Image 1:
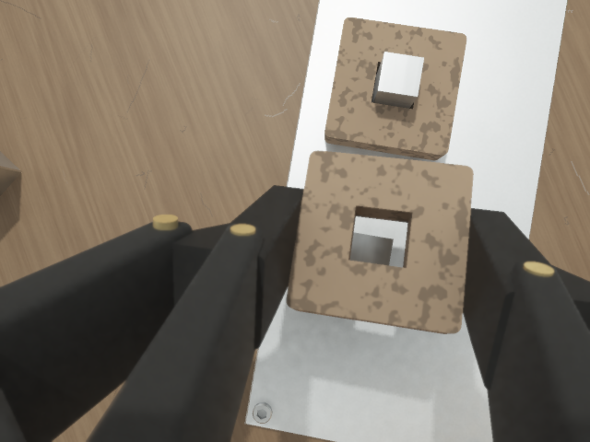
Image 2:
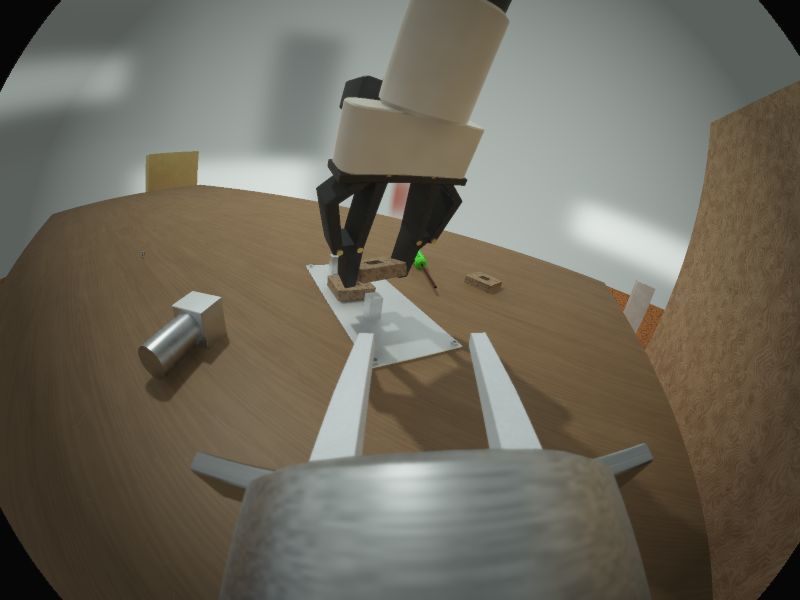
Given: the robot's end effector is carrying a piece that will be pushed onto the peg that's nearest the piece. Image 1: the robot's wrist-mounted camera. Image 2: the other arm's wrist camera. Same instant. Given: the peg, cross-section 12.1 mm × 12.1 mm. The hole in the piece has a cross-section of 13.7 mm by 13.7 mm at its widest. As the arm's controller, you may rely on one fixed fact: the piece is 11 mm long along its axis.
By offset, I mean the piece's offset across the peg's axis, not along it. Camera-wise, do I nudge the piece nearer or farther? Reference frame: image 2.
nearer

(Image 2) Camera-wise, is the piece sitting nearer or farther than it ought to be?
farther

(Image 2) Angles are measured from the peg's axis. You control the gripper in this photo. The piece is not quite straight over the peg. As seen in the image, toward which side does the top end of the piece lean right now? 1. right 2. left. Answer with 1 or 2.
2

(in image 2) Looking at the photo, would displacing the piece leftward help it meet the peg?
No

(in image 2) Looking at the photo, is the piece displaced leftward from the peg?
Yes

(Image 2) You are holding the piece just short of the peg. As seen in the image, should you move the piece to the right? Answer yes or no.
Yes

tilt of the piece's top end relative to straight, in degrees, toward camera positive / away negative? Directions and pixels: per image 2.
-7°

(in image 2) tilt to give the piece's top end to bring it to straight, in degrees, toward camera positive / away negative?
+7°

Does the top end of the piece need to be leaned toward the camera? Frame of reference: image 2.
Yes
